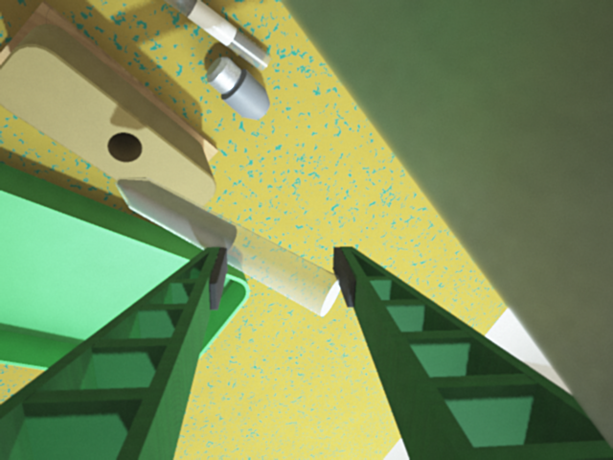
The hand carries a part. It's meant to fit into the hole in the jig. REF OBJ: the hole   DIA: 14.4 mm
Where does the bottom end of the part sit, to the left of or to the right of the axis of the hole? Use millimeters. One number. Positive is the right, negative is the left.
-2.4
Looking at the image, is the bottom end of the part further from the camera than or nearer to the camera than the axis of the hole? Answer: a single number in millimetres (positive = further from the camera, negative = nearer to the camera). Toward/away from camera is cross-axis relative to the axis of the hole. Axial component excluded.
1.8
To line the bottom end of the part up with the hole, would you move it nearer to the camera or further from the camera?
nearer
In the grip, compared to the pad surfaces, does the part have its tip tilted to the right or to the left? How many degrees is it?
left, 55°
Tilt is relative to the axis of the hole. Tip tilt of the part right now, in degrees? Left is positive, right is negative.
+40°
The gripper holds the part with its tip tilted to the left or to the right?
The tip is tilted to the left.
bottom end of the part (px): (118,181)
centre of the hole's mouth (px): (125,147)
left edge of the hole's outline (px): (107,146)
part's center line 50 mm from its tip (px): (218,235)
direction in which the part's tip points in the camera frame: [-0.85, -0.42, 0.32]
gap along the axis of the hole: 29.7 mm
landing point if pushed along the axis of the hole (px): (119,151)
